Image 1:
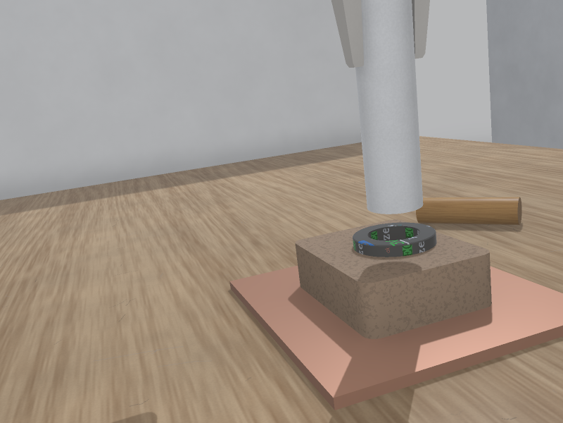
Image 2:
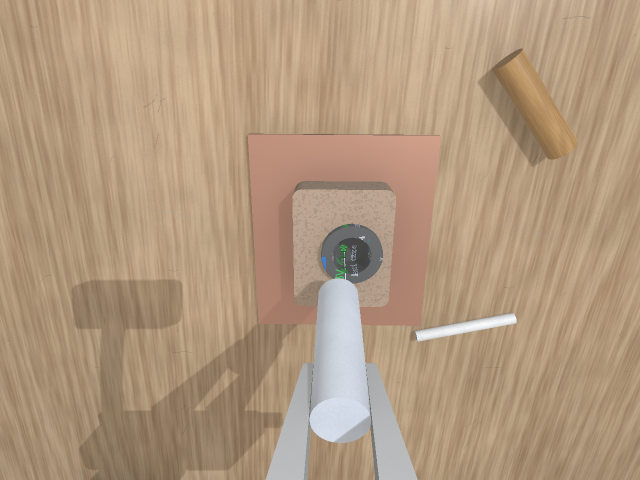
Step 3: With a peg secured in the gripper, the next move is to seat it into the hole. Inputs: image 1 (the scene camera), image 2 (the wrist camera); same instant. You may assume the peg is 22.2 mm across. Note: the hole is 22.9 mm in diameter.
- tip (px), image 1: (394, 205)
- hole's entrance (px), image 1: (393, 233)
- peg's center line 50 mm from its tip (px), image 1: (385, 79)
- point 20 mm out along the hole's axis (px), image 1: (389, 188)
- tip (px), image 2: (338, 295)
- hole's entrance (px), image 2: (352, 256)
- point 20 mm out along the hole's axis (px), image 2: (354, 270)
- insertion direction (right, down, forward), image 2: [0.02, -0.35, 0.94]
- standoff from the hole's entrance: 16.6 mm
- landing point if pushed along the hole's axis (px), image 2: (337, 282)
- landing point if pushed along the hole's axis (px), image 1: (398, 245)
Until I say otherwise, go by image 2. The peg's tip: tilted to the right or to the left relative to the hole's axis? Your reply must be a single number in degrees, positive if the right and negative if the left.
+1
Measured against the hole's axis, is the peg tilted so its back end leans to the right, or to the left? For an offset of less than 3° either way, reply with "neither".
neither
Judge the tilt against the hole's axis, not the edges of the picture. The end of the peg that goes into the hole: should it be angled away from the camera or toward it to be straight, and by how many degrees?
Away from the camera, 3°
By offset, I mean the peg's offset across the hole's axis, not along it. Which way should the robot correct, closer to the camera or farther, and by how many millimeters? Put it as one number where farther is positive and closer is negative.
-16.1 mm
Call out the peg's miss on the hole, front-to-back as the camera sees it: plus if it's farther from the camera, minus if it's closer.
+16.1 mm
